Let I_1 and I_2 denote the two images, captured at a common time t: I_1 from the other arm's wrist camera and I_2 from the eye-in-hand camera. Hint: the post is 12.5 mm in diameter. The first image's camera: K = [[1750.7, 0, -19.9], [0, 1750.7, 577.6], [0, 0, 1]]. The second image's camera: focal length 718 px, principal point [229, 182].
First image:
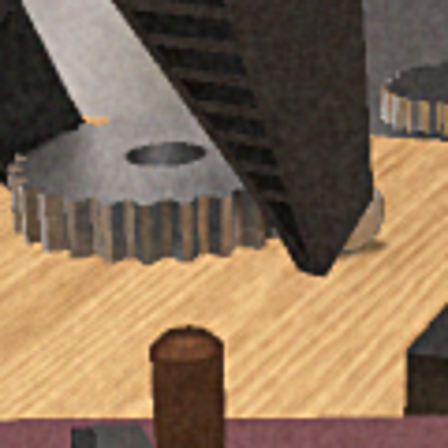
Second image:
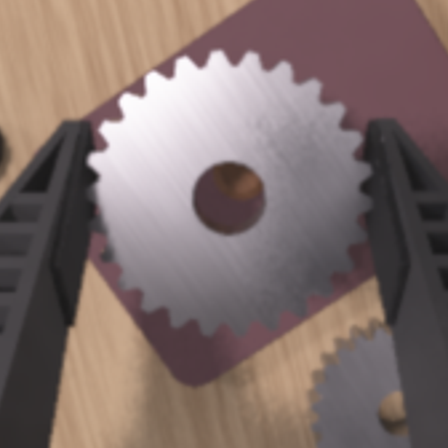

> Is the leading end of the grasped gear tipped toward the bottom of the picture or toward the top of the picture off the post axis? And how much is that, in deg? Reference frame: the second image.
0 deg
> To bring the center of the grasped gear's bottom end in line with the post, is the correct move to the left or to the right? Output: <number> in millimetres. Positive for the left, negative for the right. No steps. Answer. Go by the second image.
-2.6
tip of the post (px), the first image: [186, 335]
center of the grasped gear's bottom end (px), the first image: [167, 210]
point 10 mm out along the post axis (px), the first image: [184, 278]
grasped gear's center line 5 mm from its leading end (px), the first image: [166, 180]
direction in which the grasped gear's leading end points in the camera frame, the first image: [0.09, 0.87, 0.49]
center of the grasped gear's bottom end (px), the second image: [229, 190]
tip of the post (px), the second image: [241, 173]
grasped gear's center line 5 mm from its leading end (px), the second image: [229, 194]
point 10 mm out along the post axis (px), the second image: [242, 179]
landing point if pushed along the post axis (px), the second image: [229, 174]
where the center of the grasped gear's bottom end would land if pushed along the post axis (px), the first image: [172, 332]
